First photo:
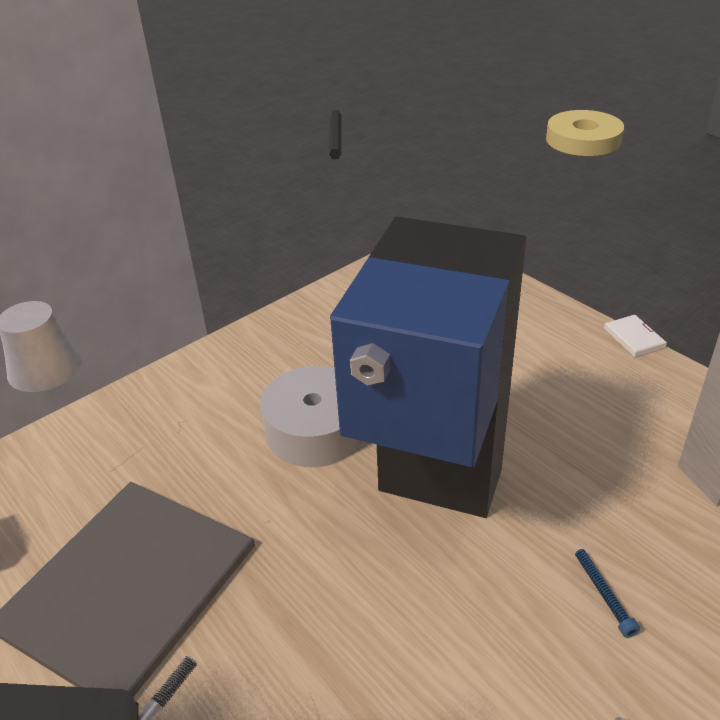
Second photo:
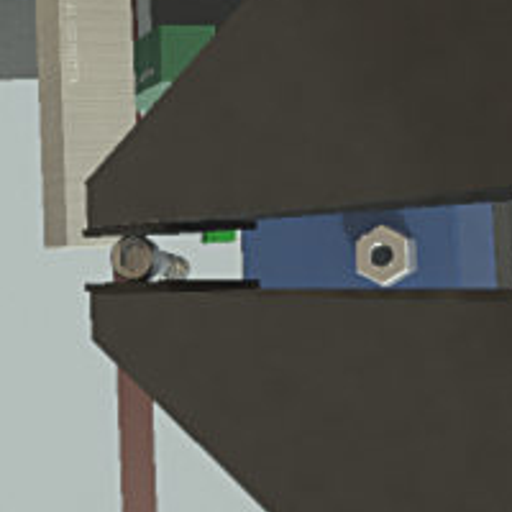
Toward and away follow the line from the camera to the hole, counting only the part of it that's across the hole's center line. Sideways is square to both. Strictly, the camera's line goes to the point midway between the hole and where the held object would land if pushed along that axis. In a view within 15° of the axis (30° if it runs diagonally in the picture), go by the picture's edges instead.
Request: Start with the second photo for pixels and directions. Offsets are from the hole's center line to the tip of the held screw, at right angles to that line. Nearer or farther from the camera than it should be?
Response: nearer

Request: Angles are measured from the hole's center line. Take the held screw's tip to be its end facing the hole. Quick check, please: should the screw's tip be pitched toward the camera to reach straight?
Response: Yes

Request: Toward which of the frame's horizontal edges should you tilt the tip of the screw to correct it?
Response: Toward the top edge
